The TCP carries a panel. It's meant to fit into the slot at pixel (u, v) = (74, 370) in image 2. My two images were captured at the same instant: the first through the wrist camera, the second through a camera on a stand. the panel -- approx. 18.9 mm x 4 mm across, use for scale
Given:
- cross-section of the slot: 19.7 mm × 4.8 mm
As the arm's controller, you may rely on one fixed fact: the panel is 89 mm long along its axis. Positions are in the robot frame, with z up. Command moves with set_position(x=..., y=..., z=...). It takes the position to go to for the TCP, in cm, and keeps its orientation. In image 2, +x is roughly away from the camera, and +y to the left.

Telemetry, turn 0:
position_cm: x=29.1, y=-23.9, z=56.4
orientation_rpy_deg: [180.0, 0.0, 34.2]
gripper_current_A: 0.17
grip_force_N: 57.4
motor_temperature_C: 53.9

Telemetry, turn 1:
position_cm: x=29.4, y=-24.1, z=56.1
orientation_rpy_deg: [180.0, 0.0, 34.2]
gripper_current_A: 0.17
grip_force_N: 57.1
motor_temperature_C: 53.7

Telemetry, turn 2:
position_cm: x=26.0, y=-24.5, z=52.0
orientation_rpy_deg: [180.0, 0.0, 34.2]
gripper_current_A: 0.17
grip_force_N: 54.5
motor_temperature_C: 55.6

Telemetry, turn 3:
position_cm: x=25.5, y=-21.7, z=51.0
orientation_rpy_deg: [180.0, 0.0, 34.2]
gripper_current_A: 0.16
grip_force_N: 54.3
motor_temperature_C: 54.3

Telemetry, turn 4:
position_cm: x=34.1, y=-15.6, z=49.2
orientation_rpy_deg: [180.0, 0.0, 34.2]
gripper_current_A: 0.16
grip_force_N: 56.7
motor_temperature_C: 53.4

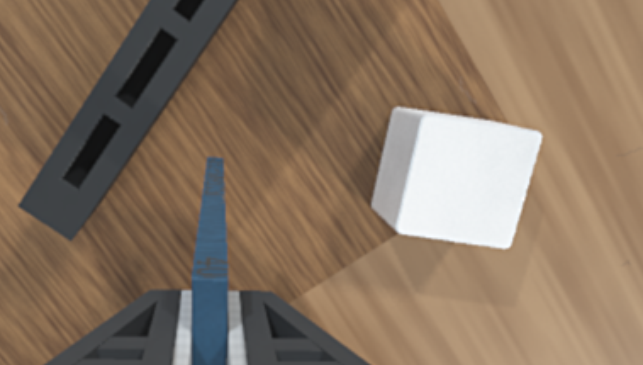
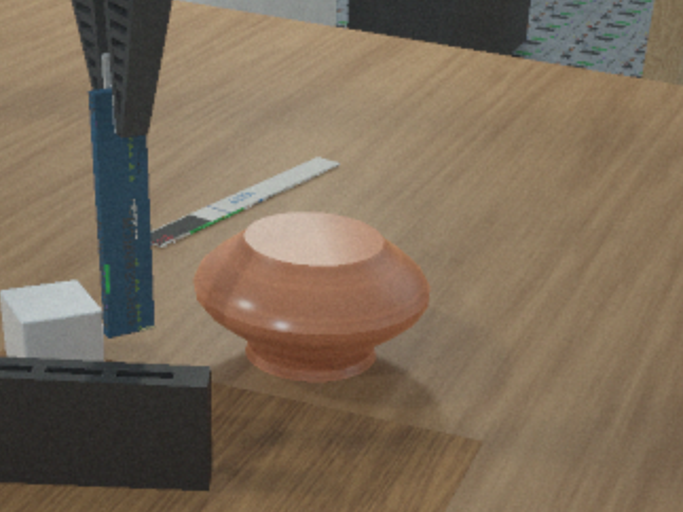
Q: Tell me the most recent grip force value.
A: 56.7 N
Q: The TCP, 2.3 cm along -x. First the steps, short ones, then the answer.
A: Now at x=34.1, y=-15.6, z=49.2
Move by x=-2.3, y=0.0, z=0.0
x: 34.1 - 2.3 = 31.8
y: -15.6 + 0.0 = -15.6
z: 49.2 + 0.0 = 49.2
Final answer: set_position(x=31.8, y=-15.6, z=49.2)
